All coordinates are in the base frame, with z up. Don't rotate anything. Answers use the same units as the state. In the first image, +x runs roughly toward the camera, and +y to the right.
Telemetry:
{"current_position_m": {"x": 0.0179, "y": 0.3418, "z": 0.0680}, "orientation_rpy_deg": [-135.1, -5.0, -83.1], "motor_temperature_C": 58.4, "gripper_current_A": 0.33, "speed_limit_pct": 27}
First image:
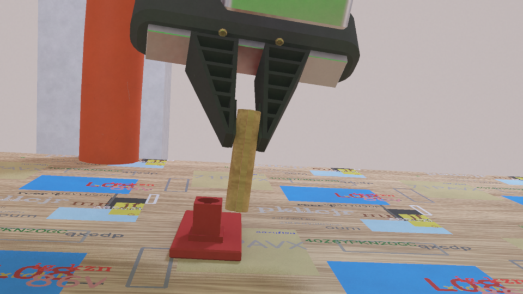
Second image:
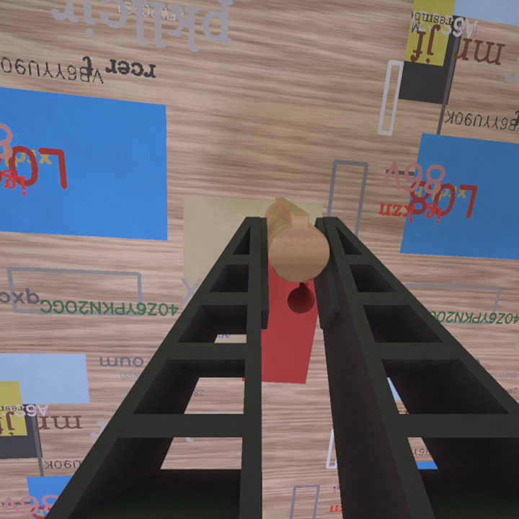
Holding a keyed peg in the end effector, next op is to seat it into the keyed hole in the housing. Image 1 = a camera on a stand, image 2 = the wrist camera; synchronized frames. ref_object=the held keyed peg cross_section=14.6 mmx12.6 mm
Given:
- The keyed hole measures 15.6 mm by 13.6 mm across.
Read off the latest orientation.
[-135.1, -5.0, -83.1]

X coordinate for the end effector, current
0.0179 m
